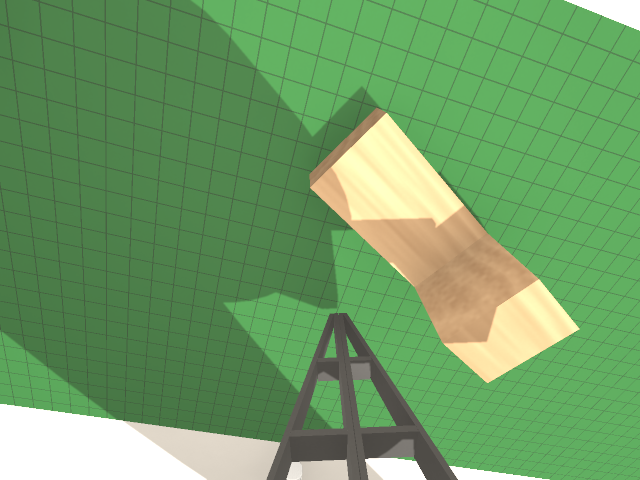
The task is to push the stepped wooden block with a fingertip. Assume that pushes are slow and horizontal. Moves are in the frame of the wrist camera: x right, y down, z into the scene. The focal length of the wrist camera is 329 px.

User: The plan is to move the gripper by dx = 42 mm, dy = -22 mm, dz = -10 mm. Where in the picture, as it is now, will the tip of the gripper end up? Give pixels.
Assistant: [445, 270]

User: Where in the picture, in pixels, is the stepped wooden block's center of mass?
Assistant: [442, 253]

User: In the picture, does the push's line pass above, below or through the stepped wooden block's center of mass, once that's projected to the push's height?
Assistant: Below it

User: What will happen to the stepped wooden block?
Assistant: It slides, and turns counterclockwise by about 30° (seen from above).

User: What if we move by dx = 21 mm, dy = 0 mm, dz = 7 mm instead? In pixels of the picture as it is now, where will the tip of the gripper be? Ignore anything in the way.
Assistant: [385, 315]

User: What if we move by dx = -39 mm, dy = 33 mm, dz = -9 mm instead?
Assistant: [240, 409]
